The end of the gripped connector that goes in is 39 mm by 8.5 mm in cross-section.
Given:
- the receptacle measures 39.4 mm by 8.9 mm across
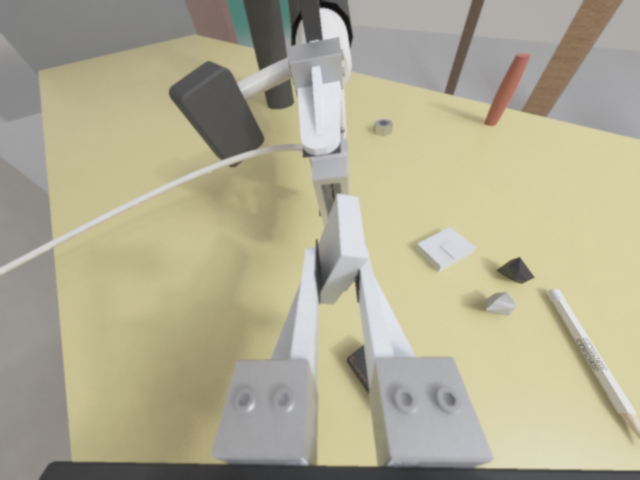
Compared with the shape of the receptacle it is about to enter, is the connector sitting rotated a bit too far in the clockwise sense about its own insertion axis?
Yes
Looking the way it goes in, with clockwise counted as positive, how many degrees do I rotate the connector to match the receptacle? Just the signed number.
-22
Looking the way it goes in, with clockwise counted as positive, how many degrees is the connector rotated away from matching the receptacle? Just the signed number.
+22
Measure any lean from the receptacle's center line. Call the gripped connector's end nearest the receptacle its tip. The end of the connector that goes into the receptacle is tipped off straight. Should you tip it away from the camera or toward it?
toward
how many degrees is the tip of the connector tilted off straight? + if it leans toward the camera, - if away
-7°
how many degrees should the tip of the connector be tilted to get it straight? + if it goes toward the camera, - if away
+7°
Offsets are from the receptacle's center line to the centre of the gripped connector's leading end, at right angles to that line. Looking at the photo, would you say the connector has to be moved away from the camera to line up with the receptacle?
Yes
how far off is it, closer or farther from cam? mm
closer, 8.5 mm
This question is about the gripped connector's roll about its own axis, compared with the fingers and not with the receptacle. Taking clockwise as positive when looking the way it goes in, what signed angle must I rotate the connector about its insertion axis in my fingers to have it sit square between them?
-18°
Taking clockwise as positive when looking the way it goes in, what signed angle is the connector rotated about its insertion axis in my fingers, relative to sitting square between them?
18°
